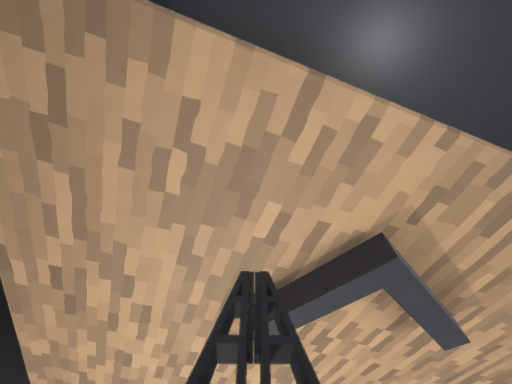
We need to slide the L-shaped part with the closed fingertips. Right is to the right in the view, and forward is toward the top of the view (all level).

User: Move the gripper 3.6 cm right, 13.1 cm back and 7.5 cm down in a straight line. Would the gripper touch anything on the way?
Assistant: Yes
